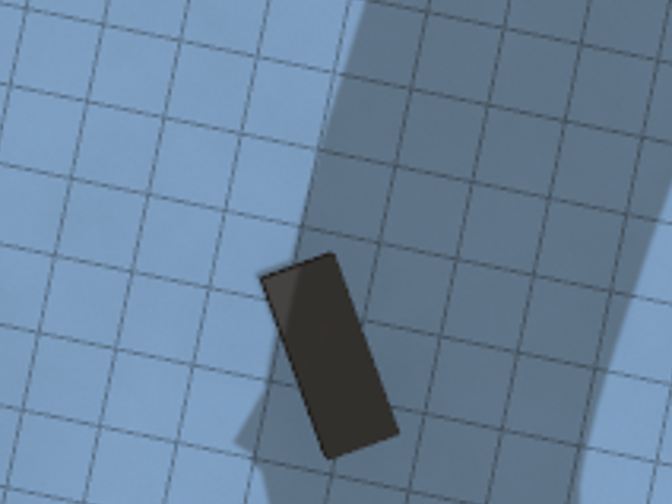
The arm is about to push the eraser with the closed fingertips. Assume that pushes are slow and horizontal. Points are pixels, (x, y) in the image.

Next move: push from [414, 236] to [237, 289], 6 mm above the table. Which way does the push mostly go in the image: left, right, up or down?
left

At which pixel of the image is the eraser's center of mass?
[328, 355]

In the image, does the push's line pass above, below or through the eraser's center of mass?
Above it

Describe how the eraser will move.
It slides, and turns counterclockwise by about 50° (seen from above).
